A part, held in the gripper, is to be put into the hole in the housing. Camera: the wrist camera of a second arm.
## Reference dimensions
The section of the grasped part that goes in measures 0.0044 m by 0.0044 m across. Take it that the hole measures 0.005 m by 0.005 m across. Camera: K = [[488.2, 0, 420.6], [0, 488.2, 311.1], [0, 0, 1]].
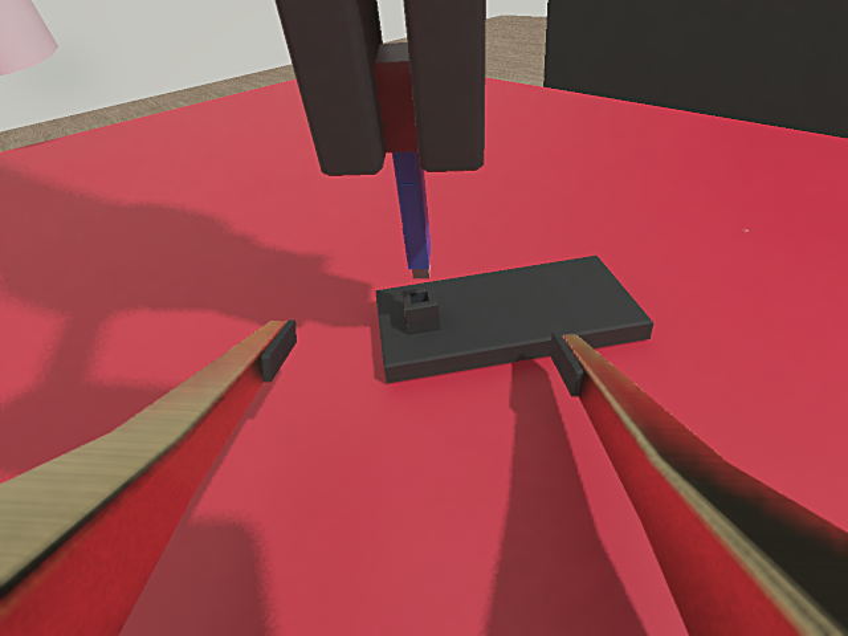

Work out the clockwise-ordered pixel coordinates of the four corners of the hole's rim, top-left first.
(409, 293), (426, 290), (429, 300), (411, 303)
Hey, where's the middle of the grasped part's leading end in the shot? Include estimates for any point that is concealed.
(421, 273)
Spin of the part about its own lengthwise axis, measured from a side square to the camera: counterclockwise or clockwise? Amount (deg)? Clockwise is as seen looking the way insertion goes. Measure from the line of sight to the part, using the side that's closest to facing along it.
Can't tell exactly from this view: somewhere between 38° clockwise and 4° clockwise. A closer look or another angle would help.
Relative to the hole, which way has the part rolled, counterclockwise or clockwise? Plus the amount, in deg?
Unclear from this view: somewhere between 28° clockwise and 6° counterclockwise. A closer look or another angle would help.
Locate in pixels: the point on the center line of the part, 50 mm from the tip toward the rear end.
(399, 87)
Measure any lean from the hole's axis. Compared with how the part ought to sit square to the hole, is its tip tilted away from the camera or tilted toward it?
Away from the camera
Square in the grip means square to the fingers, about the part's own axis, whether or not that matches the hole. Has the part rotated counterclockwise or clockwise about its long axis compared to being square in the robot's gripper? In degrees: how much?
Unclear from this view: probably between 4° clockwise and 30° counterclockwise. I'd look again from closer, or from another side.
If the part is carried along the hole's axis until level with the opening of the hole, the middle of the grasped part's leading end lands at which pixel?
(424, 295)
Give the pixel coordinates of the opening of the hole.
(419, 297)
